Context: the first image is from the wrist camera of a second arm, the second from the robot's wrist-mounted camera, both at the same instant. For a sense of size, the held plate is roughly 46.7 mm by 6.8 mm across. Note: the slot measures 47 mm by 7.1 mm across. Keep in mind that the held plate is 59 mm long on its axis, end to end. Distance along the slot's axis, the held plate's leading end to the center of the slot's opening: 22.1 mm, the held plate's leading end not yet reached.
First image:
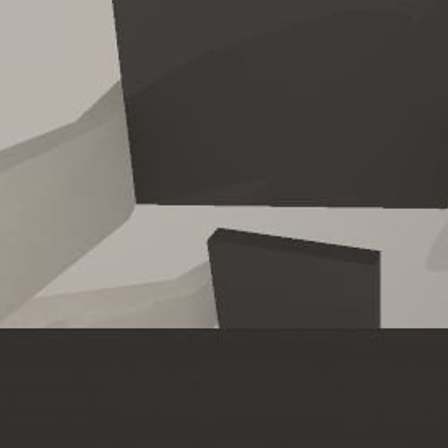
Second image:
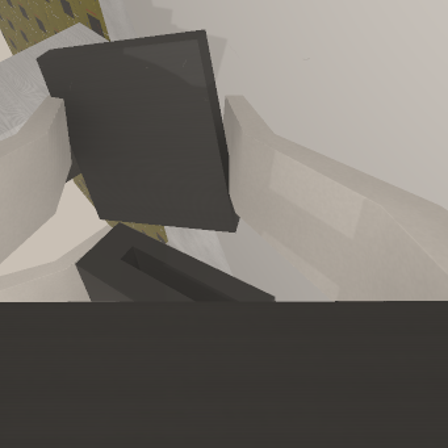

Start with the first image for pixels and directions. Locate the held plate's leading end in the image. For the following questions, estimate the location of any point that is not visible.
(290, 245)
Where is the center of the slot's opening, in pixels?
(276, 179)
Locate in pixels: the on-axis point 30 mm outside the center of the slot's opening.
(276, 281)
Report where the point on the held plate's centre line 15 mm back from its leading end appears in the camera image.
(293, 291)
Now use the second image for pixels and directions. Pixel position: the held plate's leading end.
(166, 218)
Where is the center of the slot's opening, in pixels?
(176, 279)
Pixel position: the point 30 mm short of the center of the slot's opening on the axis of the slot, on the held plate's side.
(159, 214)
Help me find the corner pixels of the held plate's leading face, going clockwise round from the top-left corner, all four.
(108, 206), (240, 217), (235, 233), (99, 219)
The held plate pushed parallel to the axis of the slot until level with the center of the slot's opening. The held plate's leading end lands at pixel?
(177, 264)
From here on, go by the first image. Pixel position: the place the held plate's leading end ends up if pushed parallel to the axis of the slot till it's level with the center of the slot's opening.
(290, 170)
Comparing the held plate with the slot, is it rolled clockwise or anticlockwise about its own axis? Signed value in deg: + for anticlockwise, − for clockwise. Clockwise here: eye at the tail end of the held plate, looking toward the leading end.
+18
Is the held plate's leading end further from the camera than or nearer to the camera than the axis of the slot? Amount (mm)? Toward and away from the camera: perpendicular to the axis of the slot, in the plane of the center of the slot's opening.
4.9 mm further
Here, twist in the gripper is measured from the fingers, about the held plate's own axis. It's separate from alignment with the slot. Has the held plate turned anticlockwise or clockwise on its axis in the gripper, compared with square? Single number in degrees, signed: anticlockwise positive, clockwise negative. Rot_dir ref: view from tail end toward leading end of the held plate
-23
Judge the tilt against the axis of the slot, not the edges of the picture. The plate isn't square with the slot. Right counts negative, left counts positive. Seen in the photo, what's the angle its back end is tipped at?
-4°
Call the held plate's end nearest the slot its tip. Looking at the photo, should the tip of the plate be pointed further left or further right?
It should be pointed further right.
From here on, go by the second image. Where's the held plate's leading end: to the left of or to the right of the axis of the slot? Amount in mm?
1.5 mm right
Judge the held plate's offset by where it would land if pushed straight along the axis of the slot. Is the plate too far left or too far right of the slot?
right
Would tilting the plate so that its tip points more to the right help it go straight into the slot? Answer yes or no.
no
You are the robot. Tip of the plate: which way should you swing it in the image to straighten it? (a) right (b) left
b
